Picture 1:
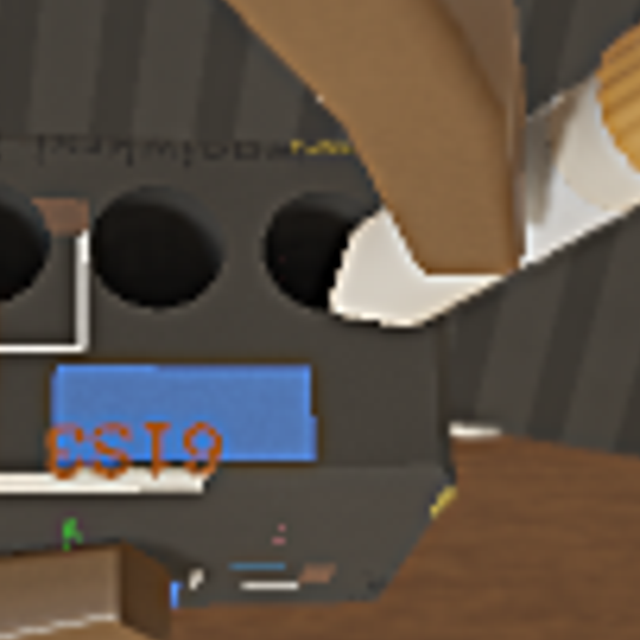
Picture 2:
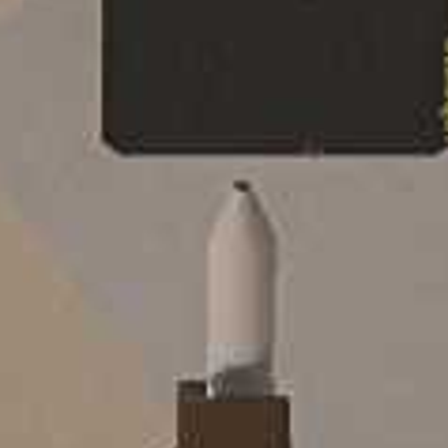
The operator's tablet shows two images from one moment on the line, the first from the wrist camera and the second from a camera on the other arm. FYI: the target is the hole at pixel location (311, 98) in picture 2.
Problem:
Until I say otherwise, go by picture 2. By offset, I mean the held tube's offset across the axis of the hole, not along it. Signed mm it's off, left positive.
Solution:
8.8 mm
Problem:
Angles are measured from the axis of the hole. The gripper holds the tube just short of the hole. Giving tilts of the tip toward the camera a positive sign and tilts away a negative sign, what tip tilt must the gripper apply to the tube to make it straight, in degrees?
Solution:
-23°
